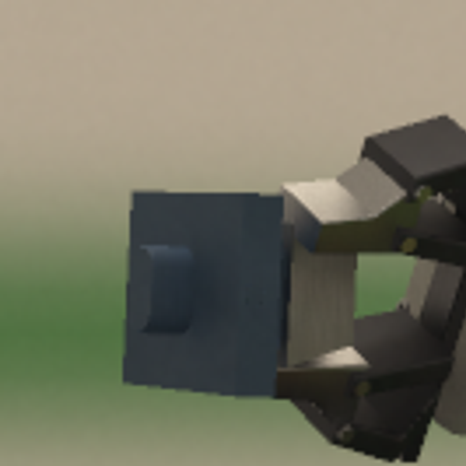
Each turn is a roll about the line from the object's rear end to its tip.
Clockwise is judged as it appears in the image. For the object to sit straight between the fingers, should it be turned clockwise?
yes

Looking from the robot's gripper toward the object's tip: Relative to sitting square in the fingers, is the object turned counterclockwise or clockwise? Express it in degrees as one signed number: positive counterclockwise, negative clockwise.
-27

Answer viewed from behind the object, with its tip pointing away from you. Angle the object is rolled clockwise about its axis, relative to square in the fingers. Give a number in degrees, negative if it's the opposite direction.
+27
